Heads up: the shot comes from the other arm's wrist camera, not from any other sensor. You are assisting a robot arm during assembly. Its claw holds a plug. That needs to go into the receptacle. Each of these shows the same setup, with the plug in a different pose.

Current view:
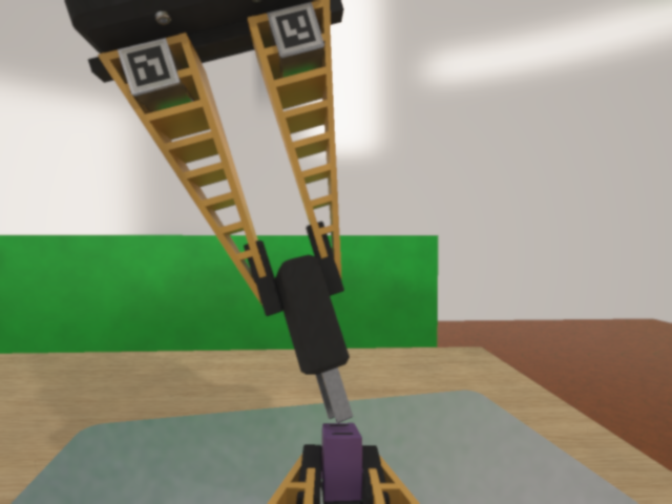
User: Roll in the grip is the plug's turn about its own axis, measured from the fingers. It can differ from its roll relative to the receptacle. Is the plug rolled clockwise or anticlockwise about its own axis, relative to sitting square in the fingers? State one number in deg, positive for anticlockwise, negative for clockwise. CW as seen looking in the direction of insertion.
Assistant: +14
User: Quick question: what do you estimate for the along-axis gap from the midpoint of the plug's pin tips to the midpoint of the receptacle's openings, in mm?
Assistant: 3.5 mm

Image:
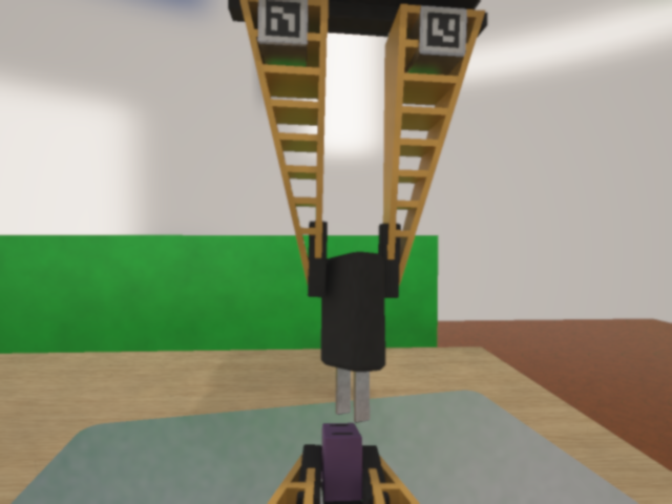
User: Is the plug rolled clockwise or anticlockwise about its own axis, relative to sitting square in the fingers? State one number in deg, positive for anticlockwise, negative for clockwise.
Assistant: +27
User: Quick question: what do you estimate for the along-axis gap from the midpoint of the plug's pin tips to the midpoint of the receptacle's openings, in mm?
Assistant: 3.7 mm

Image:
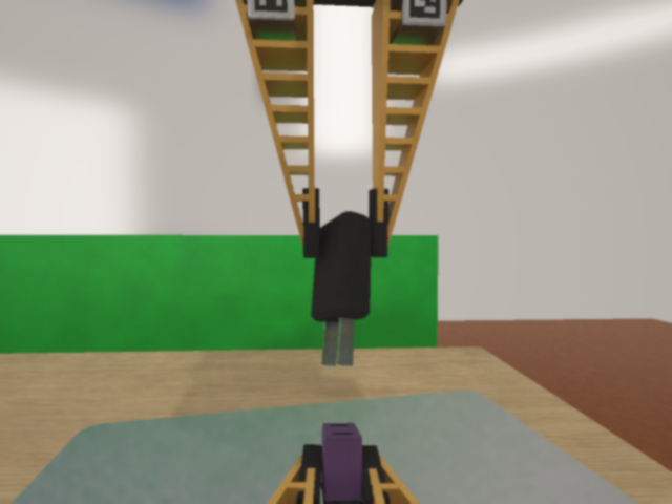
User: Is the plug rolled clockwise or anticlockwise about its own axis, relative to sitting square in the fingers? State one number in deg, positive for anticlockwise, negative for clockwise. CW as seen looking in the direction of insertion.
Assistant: +26
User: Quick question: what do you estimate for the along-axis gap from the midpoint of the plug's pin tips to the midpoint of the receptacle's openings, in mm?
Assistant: 22.3 mm

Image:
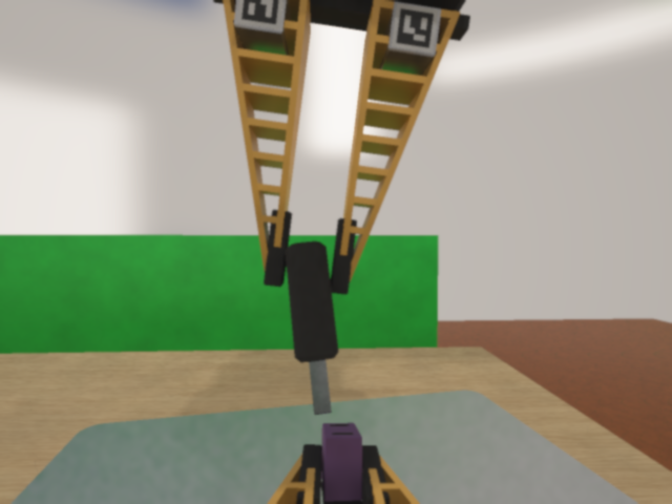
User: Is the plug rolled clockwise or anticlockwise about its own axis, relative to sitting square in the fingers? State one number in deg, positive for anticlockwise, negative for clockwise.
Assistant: 0
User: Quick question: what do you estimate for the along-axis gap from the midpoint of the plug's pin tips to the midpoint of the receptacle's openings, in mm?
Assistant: 6.8 mm

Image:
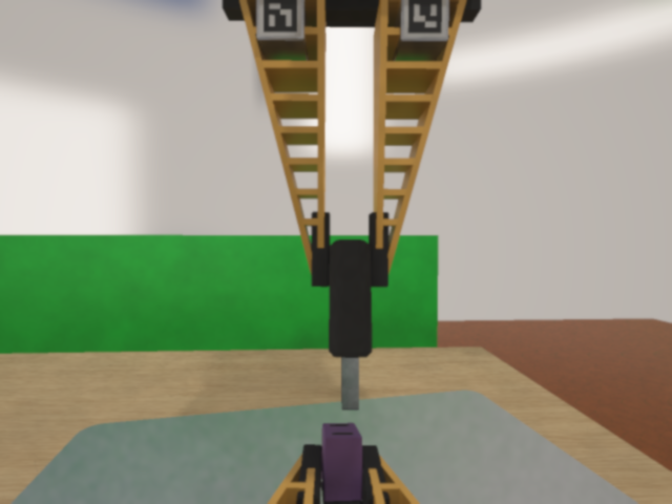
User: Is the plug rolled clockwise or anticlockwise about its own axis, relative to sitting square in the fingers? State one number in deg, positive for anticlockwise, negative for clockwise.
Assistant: 0
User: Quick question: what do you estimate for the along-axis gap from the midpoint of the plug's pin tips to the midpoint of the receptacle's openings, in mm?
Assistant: 7.9 mm

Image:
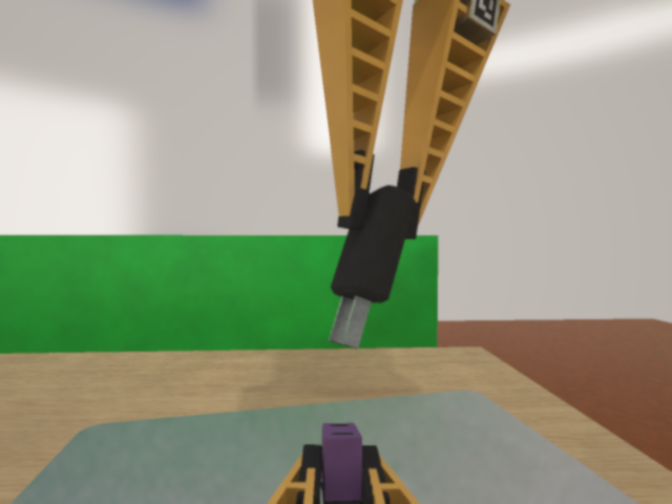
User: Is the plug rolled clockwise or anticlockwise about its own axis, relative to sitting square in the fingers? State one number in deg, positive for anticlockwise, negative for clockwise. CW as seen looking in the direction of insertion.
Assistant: -9
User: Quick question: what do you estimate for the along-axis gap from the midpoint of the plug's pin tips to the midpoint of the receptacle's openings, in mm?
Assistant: 30.6 mm

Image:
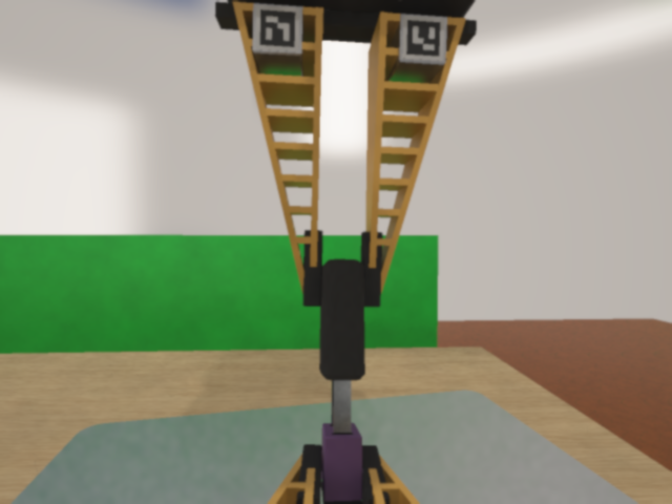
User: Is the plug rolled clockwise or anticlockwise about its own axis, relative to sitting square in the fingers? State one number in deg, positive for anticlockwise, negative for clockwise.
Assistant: 0
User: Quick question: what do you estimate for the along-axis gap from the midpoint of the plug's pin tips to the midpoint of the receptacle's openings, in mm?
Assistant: 0.2 mm

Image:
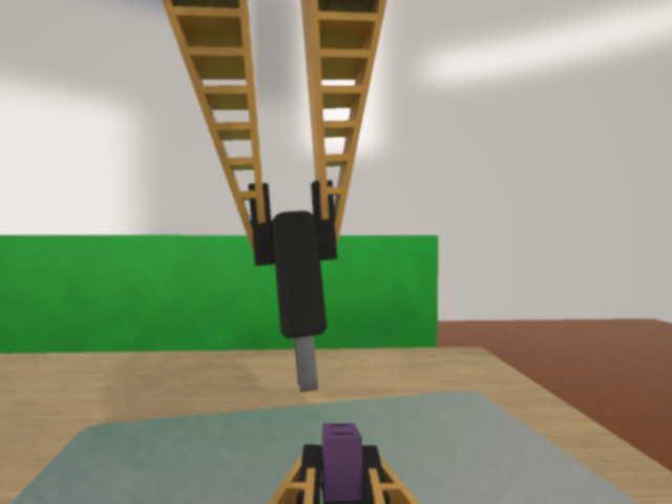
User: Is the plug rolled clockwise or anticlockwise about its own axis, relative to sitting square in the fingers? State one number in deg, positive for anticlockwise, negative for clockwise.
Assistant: 0
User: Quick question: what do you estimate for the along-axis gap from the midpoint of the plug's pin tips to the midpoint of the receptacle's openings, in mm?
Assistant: 15.8 mm
